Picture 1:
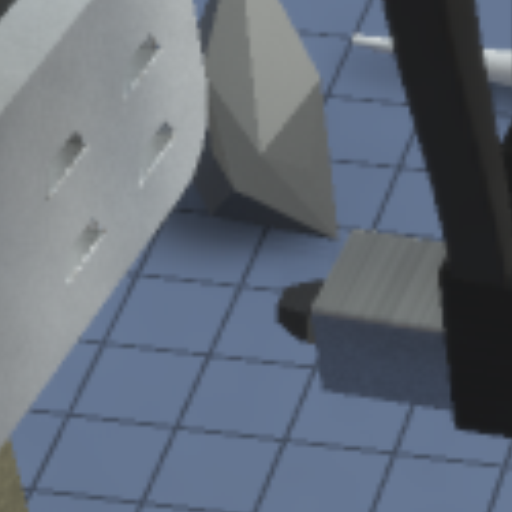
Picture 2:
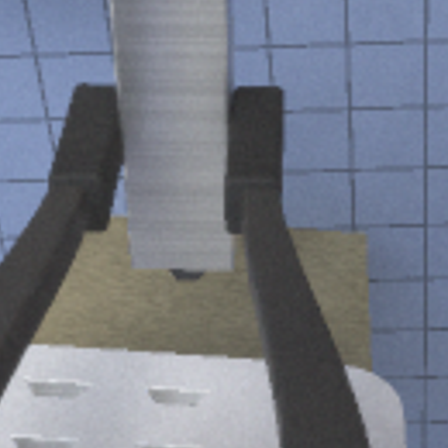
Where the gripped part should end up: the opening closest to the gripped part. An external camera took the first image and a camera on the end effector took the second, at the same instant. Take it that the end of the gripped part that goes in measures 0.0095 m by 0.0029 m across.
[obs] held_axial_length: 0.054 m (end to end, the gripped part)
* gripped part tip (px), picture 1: (282, 301)
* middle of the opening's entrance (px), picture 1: (83, 246)
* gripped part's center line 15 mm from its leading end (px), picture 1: (406, 320)
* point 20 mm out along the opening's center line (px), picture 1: (242, 279)
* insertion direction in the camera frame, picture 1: [-0.95, -0.23, 0.21]
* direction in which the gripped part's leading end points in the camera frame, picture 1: [-0.97, -0.17, 0.16]
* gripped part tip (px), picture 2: (187, 276)
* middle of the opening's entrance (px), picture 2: (176, 396)
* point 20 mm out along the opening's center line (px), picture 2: (179, 306)
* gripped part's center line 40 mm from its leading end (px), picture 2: (176, 56)
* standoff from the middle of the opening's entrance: 25.3 mm
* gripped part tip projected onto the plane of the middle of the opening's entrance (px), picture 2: (182, 391)
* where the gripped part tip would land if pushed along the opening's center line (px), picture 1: (81, 259)

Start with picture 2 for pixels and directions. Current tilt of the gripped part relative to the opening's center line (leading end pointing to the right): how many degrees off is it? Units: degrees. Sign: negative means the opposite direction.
4

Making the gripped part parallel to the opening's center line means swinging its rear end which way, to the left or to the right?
right

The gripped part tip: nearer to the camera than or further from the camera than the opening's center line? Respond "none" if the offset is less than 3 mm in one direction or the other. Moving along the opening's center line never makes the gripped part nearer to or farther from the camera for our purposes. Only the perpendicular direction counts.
none

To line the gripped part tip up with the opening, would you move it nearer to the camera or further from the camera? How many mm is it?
nearer, 1.0 mm

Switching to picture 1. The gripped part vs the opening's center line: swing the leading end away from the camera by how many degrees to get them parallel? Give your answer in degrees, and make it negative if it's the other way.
3
